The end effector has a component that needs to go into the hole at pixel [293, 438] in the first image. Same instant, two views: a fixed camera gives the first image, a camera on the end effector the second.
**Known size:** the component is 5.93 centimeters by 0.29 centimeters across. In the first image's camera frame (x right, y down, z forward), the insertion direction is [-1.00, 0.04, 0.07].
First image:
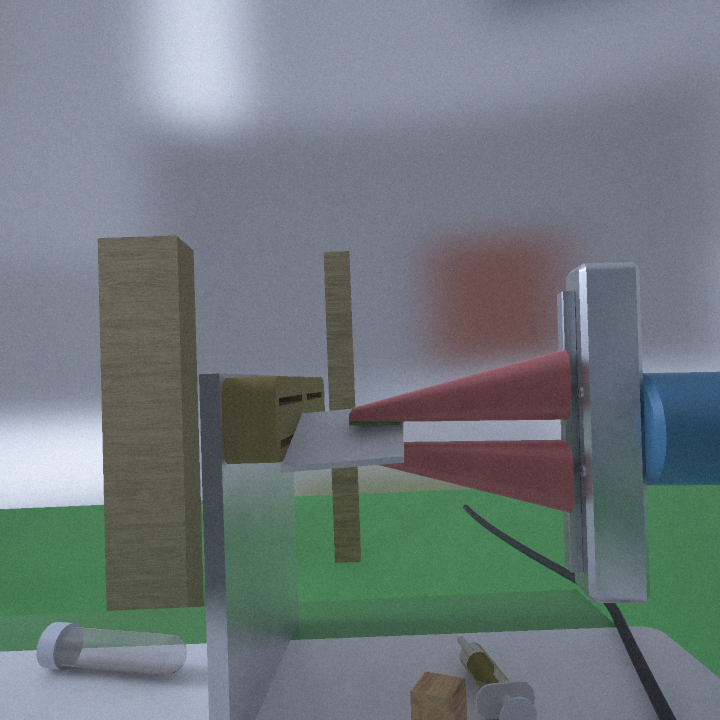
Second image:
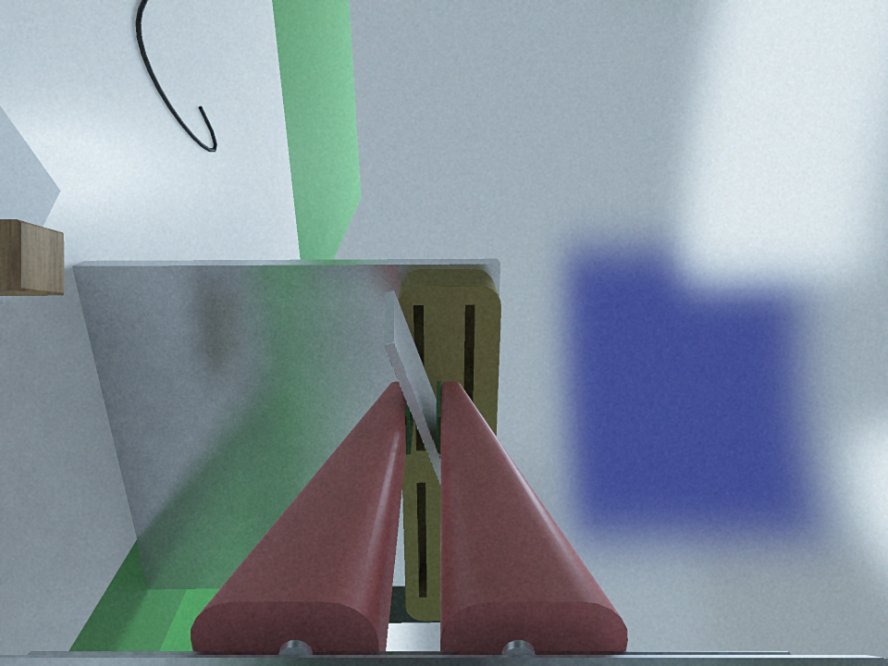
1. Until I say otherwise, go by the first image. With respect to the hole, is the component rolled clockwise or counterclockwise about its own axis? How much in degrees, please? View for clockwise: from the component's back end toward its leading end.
counterclockwise, 19°
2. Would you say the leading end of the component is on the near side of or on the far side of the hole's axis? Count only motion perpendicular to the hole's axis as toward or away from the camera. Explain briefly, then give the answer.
The first image: leading end at [292, 440], hole at [293, 438]
The second image: leading end at [418, 365], hole at [419, 381]
Let g be the gap along the axis, d the offset away from the first image's camera, and s the offset downward in the first image
s ≈ 0.9 mm
In the first image it looks -0.2 mm out along the axis: 0.98 g + 0.18 d = -0.2
In the second image it looks -6.0 mm out along the axis: 0.44 g + 0.9 d - 0.04 s = -6.0
Solving: g = 1.1 mm, d = -7.2 mm
Answer: near side
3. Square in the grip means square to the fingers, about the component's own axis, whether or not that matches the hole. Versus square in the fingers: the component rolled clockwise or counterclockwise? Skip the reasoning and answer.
counterclockwise
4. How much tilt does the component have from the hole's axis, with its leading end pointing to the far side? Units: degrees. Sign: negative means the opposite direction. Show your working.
If it were straight, the component would be seen about 79° from end-on
It's seen about 78° from end-on
Its back end leans 79 - 78 = 1° to the near side, so its leading end points to the far side
Answer: 1
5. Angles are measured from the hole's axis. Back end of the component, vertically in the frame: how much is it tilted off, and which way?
3°, up
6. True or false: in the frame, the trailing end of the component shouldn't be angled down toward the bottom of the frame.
False
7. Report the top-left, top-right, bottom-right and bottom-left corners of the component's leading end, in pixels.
[301, 413], [302, 418], [281, 472], [280, 466]
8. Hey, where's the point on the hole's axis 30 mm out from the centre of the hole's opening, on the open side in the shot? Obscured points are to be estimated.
[356, 436]
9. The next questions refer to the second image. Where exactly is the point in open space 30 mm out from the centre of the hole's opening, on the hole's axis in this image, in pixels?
[418, 422]
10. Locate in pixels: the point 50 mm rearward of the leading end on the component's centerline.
[425, 433]
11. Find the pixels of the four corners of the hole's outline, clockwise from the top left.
[413, 305], [423, 305], [425, 450], [416, 451]
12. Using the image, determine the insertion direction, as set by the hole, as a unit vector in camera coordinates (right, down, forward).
[-0.02, -0.36, 0.93]
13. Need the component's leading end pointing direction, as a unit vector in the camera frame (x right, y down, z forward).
[-0.08, -0.34, 0.94]
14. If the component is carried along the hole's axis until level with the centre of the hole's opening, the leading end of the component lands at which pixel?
[418, 363]
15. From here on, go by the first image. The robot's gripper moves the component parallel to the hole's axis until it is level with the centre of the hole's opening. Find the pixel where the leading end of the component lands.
[290, 440]
